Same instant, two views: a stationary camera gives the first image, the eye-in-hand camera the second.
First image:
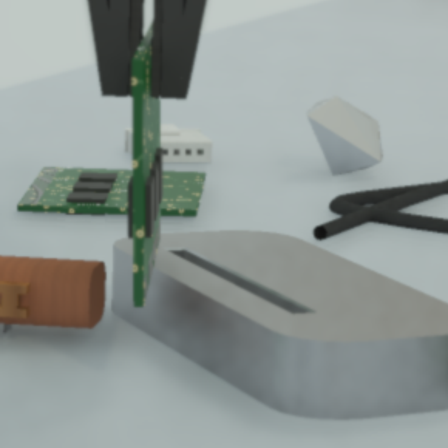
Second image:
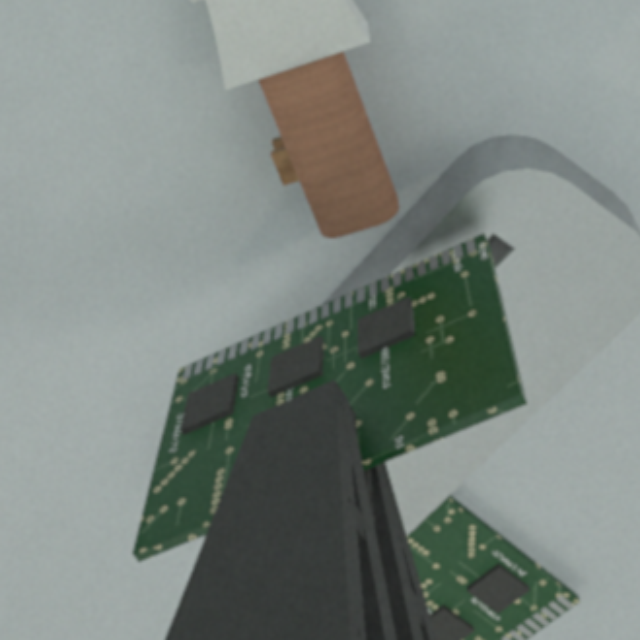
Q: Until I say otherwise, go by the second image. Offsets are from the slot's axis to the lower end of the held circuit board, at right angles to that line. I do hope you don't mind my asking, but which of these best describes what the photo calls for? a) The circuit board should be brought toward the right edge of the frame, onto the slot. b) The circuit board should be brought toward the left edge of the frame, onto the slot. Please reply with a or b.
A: a
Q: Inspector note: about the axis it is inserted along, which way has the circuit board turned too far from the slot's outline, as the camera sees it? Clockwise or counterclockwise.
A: clockwise
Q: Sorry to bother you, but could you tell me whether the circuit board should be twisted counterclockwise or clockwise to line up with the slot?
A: Counterclockwise
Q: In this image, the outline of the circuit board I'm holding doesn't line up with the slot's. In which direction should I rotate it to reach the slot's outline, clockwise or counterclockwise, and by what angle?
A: Counterclockwise, 24°.
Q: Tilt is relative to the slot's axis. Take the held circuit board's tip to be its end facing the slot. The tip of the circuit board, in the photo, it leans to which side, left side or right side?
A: right
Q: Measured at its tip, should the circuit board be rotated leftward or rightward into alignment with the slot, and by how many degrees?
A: Leftward, 2°
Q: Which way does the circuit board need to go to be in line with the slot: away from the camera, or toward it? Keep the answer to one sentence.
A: It needs to go away from the camera.
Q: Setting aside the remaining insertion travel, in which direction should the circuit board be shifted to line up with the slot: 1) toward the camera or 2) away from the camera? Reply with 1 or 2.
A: 2
